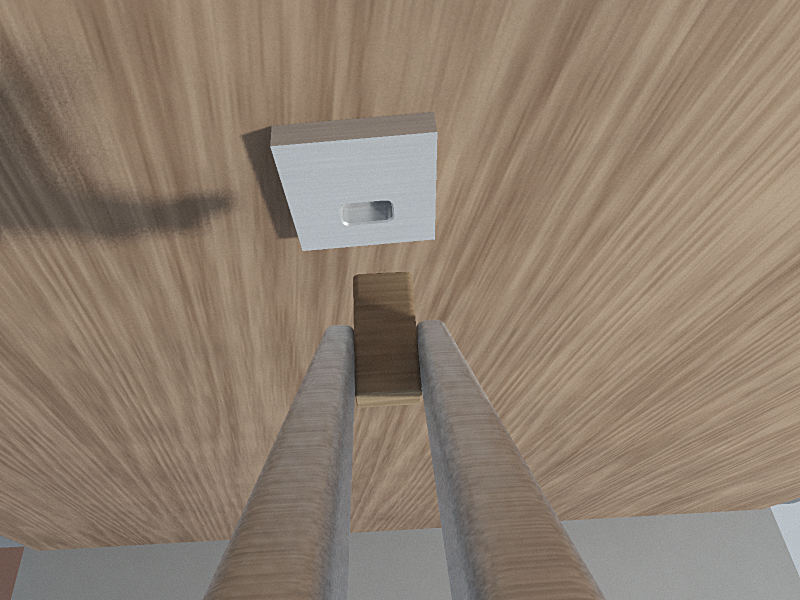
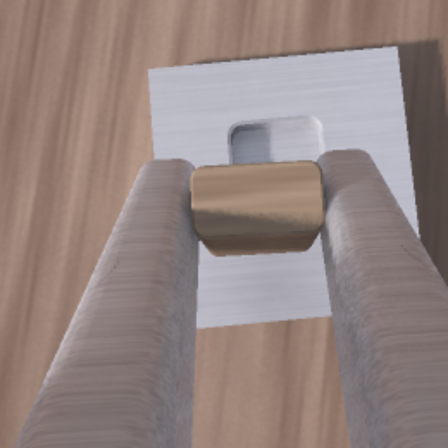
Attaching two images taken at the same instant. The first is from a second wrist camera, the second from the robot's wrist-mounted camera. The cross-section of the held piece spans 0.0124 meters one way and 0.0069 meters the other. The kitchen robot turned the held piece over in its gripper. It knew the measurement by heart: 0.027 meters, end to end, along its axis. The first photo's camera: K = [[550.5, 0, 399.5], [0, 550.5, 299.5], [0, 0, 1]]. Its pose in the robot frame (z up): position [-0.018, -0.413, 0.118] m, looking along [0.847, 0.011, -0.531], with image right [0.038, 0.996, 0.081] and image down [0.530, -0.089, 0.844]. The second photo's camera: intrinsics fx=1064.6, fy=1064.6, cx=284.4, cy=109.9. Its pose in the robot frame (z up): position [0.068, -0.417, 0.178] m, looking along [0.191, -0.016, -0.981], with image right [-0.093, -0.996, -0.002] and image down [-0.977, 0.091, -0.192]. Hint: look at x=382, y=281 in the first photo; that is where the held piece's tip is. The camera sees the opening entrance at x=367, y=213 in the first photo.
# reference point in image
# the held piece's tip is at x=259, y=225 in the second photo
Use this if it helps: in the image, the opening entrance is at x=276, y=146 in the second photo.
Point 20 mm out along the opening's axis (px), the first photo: x=371, y=274
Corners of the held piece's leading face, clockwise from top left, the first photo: x=352, y=273, x=411, y=270, x=411, y=288, x=354, y=291
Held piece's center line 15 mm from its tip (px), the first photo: x=385, y=343
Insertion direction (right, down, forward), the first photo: [-0.08, -0.84, 0.53]
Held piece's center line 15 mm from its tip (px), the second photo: x=258, y=212
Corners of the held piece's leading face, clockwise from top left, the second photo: x=205, y=199, x=309, y=193, x=313, y=251, x=207, y=257
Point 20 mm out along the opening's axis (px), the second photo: x=274, y=122
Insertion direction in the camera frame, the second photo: [0.00, 0.19, 0.98]
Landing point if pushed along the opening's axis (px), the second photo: x=264, y=243
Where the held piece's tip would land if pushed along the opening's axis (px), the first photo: x=374, y=173

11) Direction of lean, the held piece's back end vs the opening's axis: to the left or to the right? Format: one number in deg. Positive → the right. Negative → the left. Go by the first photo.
-1

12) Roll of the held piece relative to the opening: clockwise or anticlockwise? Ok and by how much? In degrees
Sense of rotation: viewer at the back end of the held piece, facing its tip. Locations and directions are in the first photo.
2 deg clockwise

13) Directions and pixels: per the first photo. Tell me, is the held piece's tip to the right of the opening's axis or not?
Yes

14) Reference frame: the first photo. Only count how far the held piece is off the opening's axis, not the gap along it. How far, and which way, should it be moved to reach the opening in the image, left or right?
2.5 mm left

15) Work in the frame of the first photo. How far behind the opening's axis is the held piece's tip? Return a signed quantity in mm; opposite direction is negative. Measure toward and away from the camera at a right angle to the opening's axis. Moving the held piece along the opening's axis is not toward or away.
-14.3
